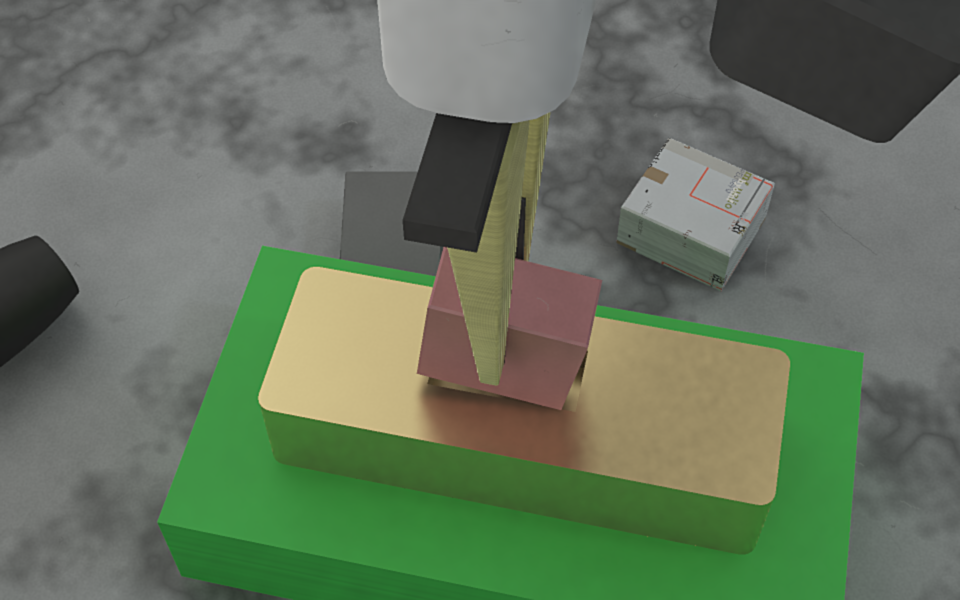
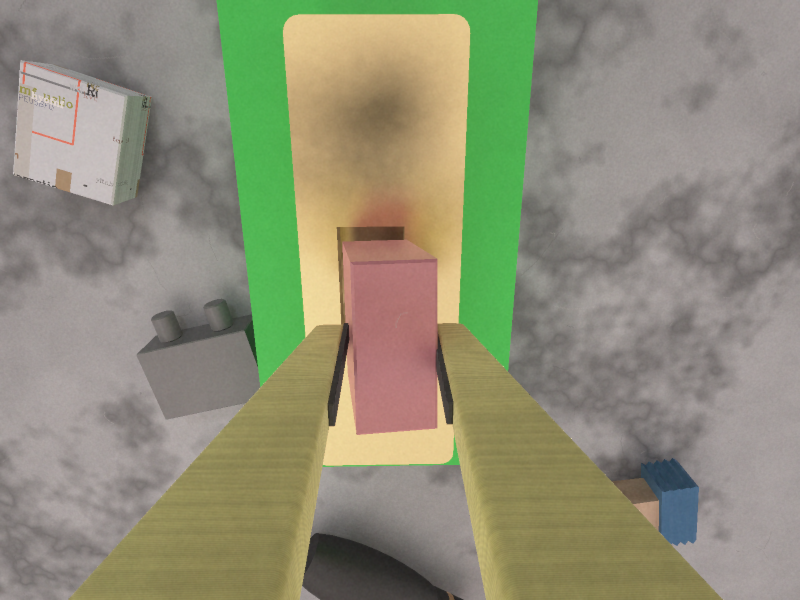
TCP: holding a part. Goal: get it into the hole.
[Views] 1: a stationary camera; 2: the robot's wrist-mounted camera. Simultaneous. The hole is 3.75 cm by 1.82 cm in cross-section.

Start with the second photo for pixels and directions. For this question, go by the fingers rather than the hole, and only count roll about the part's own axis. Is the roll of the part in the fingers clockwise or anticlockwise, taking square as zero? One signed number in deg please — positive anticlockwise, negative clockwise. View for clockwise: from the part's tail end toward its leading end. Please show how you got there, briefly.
Across its leading end, its midline runs from [347, 308] to [405, 305]
Square in the fingers, that would run from [347, 307] to [405, 305]
So it's rolled about 0°
=> 0

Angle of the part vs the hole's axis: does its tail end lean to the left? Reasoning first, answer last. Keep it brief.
Leading end at [376, 306]
30 mm back along its center line: [390, 336]
If it were straight, that would be at [373, 354]
The difference has a component of 15.2 px to the right
At about 4.51 px/mm, that's 15.2 / 4.51 = 3.4 mm
Its tail end leans asin(3.4 / 30) = 7° that way, so its leading end points to the left
=> No

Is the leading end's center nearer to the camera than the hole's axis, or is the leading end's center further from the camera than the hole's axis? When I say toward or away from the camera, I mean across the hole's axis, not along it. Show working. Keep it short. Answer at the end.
The second photo: leading end at [376, 306], hole at [372, 292]
The first photo: leading end at [496, 361], hole at [508, 367]
Let g be the gap along the axis, d the offset away from the second photo's camera, and s the offset to the right in the second photo
s ≈ 1.4 mm
In the second photo it looks 3.8 mm out along the axis: 0.33 g + 0.94 d - 0.01 s = 3.8
In the first photo it looks 1.3 mm out along the axis: 0.52 g + 0.23 d - 0.82 s = 1.3
Solving: g = 3.4 mm, d = 2.8 mm
=> Further

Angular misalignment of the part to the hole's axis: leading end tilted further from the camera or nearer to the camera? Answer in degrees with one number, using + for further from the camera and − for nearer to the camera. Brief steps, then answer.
Leading end at [376, 306]
30 mm back along its center line: [390, 336]
If it were straight, that would be at [373, 354]
The difference has a component of 17.9 px nearer to the camera
At about 4.09 px/mm, that's 17.9 / 4.09 = 4.4 mm
Its tail end leans asin(4.4 / 30) = 8° that way, so its leading end points further from the camera
=> 8
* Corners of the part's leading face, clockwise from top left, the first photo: [434, 315], [571, 349], [558, 408], [419, 373]
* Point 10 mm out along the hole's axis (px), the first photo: [508, 345]
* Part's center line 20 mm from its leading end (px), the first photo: [505, 328]
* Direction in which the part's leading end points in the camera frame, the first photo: [-0.10, 0.43, 0.90]
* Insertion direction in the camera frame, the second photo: [-0.02, -0.36, 0.93]
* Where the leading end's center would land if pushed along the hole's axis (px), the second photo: [376, 302]
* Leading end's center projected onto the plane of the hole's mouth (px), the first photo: [496, 368]

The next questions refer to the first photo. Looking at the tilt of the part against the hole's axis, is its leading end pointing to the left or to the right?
Left

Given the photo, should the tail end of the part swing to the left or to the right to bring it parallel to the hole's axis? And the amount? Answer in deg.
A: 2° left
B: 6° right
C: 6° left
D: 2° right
C
